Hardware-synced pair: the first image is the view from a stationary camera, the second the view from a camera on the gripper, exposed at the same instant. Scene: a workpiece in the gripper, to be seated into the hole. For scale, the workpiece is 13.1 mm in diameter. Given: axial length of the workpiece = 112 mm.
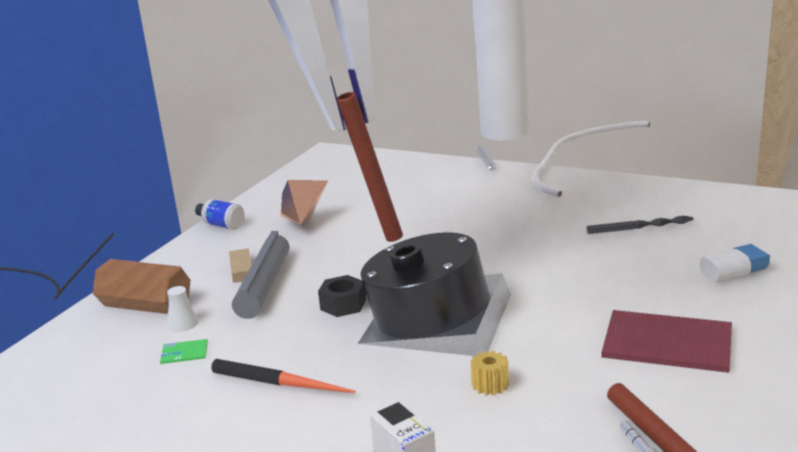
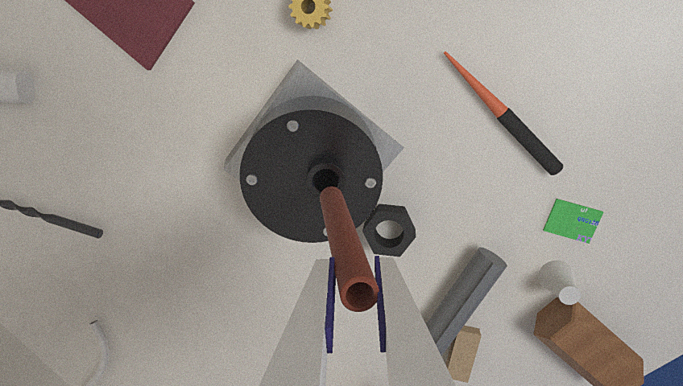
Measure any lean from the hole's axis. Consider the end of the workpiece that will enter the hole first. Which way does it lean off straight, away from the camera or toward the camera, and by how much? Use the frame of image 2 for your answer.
Away from the camera, 7.3°

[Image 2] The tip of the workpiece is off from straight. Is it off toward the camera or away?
away

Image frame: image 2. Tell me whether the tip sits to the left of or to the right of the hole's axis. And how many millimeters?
right, 3.0 mm

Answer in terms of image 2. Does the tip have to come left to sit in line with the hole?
yes

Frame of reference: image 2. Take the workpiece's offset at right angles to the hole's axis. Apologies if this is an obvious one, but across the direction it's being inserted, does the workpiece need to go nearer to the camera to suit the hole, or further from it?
nearer

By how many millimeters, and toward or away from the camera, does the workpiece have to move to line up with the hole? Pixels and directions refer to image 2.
5.5 mm toward the camera.
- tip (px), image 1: (394, 236)
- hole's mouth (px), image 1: (404, 250)
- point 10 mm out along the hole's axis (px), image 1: (401, 238)
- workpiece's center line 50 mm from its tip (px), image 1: (373, 176)
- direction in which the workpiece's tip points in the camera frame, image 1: [0.29, 0.83, 0.47]
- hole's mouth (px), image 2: (326, 181)
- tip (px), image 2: (331, 197)
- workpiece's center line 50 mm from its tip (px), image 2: (340, 228)
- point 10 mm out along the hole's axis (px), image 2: (326, 188)
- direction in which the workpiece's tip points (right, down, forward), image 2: [-0.11, -0.27, 0.96]
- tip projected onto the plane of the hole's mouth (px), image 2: (331, 190)
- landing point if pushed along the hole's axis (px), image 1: (398, 250)
